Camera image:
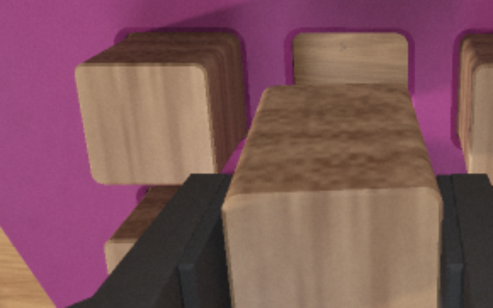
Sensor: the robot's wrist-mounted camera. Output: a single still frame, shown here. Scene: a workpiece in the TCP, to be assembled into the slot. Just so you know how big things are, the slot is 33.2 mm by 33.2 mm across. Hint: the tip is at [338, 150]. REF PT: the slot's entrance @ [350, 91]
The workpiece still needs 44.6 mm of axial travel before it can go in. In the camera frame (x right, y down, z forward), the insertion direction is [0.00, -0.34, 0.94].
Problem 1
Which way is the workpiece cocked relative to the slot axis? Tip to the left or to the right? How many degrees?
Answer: Left, 5 deg
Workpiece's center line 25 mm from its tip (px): [337, 202]
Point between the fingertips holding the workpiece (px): [340, 225]
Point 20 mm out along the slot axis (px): [344, 114]
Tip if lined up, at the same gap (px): [335, 149]
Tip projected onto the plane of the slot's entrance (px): [352, 92]
